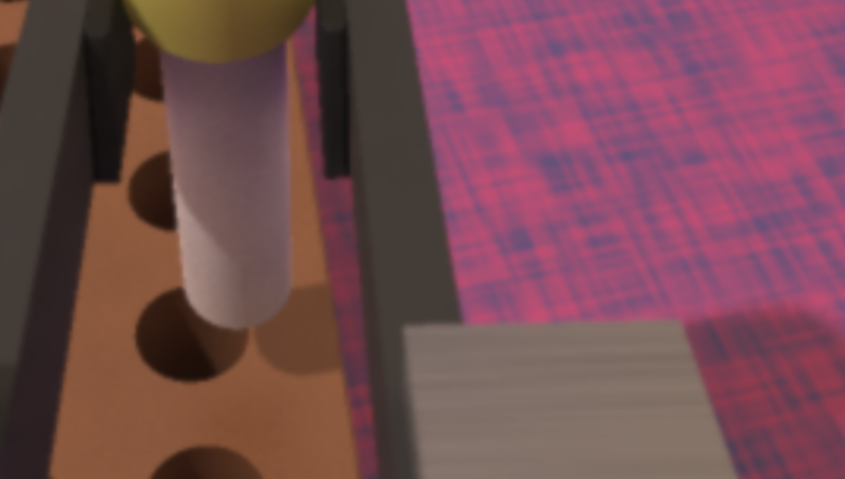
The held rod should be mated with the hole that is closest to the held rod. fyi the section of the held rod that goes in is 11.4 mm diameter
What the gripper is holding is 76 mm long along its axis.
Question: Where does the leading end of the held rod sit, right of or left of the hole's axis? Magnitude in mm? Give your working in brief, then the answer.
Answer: Tip at (238, 285), hole at (192, 332)
Gap along the axis ≈ 12.1 mm
Pushed straight in, it lands at (240, 353)
Its miss has a component of 47.6 px right
Scale that way ≈ 9.0 px/mm
Offset = 47.6 / 9.0 = 5.3 mm
=> Right, 5.3 mm

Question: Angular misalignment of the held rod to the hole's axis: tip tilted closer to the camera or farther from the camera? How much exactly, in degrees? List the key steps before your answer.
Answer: Tip at (238, 285)
30 mm back along its center line: (228, 127)
If it were straight, that would be at (231, 91)
The difference has a component of 34.0 px closer to the camera
At about 7.86 px/mm, that's 34.0 / 7.86 = 4.3 mm
Its top leans asin(4.3 / 30) = 8° that way, so its tip points farther from the camera
=> Farther, 8°

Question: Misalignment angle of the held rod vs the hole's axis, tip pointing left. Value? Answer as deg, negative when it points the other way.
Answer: -1

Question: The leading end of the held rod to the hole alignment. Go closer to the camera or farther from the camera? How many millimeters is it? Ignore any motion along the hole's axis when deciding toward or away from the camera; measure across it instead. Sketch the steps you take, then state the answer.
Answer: Tip at (238, 285), hole at (192, 332)
Gap along the axis ≈ 12.1 mm
Pushed straight in, it lands at (240, 353)
Its miss has a component of 23.5 px closer to the camera
Scale that way ≈ 7.64 px/mm
Offset = 23.5 / 7.64 = 3.1 mm
=> Farther, 3.1 mm
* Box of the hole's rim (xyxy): [134, 285, 249, 382]
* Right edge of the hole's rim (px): (249, 329)
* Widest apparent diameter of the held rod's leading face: 80 px
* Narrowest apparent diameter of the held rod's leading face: 72 px
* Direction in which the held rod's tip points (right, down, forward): [0.04, 0.69, 0.73]
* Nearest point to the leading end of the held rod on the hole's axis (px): (187, 264)
